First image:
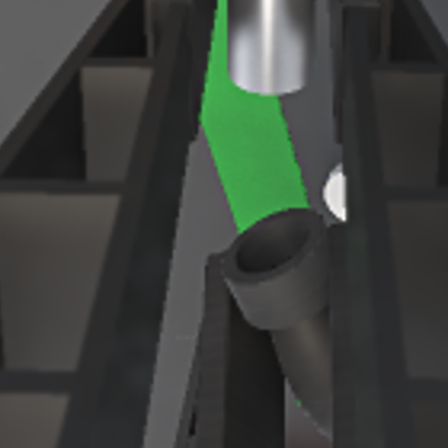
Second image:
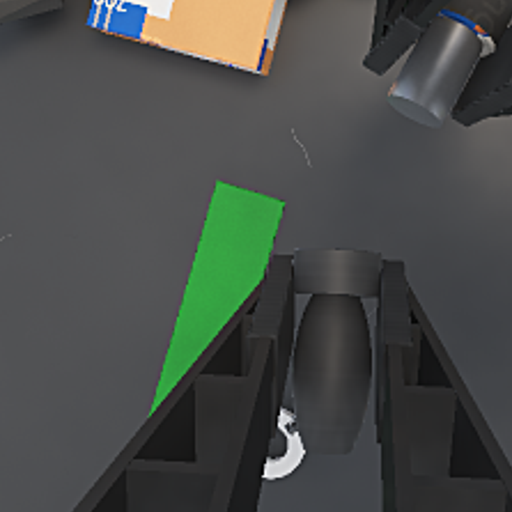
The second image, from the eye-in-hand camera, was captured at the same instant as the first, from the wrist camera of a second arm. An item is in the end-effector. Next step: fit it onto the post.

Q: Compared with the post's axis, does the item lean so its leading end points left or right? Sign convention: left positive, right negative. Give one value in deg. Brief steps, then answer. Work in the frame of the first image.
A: Leading end at (272, 244)
20 mm back along its center line: (322, 341)
If it were straight, that would be at (271, 342)
The difference has a component of 50.6 px right
At about 5.99 px/mm, that's 50.6 / 5.99 = 8.4 mm
Its tail end leans asin(8.4 / 20) = 25° that way, so its leading end points left
=> 25

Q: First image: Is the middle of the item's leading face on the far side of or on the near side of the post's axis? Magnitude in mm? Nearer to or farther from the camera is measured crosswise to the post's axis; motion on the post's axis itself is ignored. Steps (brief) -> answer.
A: The first image: leading end at (272, 244), post at (271, 71)
The second image: leading end at (338, 251), post at (413, 111)
Let g be the gap along the axis, d the offset away from the first image's camera, and s the offset to the right in the first image
s ≈ 0.5 mm
In the first image it looks 27.5 mm out along the axis: 0.86 g - 0.51 d = 27.5
In the second image it looks 32.6 mm out along the axis: 0.96 g + 0.26 d + 0.04 s = 32.6
Solving: g = 33.3 mm, d = 2.3 mm
=> Far side, 2.3 mm

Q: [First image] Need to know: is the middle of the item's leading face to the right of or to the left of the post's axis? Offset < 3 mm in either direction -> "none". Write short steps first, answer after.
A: Leading end at (272, 244), post at (271, 71)
Gap along the axis ≈ 33.2 mm
Pushed straight on, it lands at (274, 63)
Its miss has a component of 3.3 px right
Scale that way ≈ 6.61 px/mm
Offset = 3.3 / 6.61 = 0.5 mm
=> none

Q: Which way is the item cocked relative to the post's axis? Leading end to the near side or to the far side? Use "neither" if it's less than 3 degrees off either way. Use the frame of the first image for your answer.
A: Far side

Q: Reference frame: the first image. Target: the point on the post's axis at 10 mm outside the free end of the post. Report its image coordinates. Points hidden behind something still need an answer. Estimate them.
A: (270, 128)

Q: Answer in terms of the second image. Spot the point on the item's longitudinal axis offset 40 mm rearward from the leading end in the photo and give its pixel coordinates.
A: (327, 450)

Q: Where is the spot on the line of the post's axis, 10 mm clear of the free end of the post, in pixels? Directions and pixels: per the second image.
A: (391, 152)

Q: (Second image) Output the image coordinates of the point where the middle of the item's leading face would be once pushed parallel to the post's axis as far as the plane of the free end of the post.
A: (413, 114)

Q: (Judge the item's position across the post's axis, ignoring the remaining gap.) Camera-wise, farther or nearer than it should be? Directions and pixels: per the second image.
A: Farther
